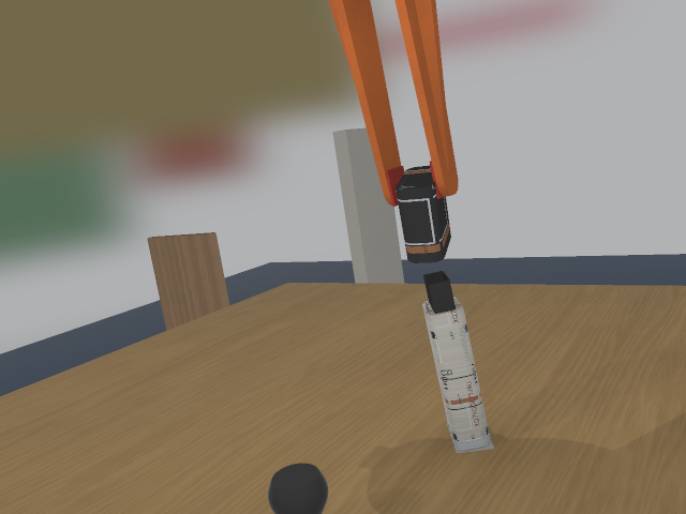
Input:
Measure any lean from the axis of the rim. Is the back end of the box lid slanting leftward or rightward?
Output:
It slants rightward.
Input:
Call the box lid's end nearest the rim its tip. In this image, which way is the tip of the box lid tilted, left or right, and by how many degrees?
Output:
Left, 3 degrees
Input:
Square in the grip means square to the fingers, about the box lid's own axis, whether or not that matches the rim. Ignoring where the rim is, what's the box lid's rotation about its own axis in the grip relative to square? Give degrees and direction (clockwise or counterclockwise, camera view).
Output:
12° counterclockwise
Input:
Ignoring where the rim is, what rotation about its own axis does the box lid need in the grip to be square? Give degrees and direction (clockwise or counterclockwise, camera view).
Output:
12° clockwise
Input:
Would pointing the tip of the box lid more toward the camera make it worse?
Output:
No
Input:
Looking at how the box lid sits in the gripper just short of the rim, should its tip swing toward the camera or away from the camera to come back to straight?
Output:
Its tip should swing 15° toward the camera.
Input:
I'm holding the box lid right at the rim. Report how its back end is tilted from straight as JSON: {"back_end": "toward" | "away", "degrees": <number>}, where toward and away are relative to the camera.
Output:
{"back_end": "toward", "degrees": 15}
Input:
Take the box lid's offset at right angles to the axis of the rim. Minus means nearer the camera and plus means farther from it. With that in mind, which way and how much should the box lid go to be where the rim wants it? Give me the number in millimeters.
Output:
+4.3 mm
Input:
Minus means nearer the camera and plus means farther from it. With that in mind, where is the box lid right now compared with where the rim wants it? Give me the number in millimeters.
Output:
-4.3 mm
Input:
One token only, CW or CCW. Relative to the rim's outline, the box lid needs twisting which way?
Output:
CCW
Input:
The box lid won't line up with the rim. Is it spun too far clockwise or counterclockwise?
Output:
It's spun 19° too far clockwise.
